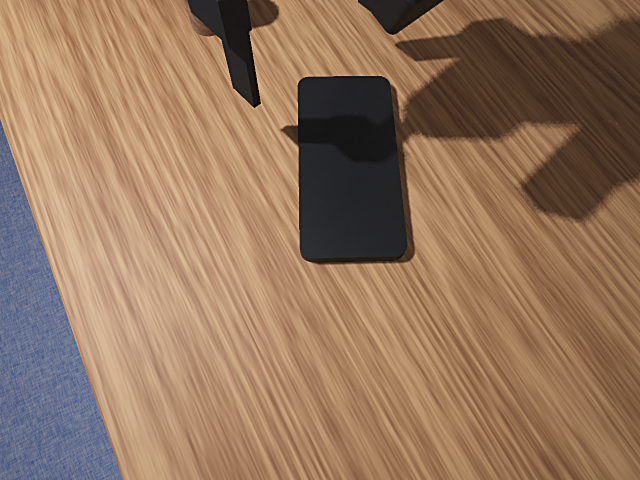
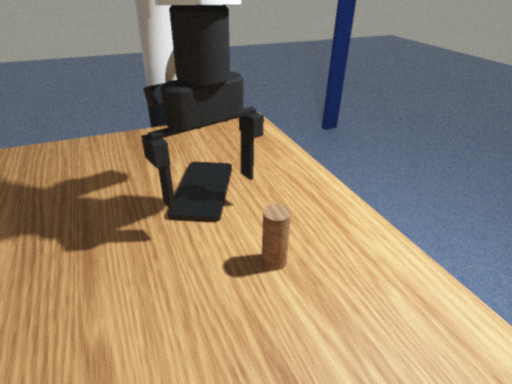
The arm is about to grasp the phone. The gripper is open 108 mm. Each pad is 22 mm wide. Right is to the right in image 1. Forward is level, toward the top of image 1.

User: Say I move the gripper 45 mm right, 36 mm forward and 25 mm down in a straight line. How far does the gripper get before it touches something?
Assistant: All the way
